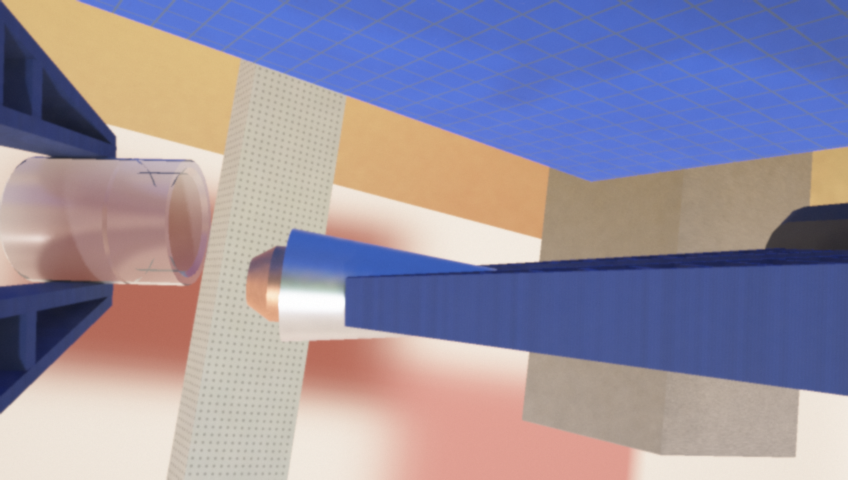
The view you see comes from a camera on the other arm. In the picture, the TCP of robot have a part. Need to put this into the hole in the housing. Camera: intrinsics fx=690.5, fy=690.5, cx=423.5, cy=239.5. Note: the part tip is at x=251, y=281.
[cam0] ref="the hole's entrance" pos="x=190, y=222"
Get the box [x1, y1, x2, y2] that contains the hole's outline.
[170, 172, 206, 271]
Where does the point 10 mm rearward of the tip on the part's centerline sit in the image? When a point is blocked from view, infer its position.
x=303, y=285
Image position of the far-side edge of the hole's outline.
x=206, y=225
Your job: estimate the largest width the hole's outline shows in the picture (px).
99
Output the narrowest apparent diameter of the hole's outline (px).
36
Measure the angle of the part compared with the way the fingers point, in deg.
6
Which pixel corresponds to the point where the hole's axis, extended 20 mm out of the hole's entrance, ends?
x=319, y=225
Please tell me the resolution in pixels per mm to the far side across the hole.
2.4
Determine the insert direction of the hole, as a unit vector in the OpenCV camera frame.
[-1.00, -0.02, 0.02]
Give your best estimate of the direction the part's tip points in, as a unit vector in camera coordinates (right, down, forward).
[-0.99, -0.09, -0.06]
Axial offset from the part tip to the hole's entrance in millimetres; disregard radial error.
2.2 mm
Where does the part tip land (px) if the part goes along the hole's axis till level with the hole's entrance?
x=239, y=281
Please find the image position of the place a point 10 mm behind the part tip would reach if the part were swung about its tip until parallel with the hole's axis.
x=302, y=282
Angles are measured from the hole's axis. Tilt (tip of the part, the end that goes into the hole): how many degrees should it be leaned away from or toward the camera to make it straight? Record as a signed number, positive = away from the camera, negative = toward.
5°
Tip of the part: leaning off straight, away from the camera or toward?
Toward
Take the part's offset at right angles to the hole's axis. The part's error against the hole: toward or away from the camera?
Away
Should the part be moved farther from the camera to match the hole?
No
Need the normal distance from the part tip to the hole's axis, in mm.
29.1
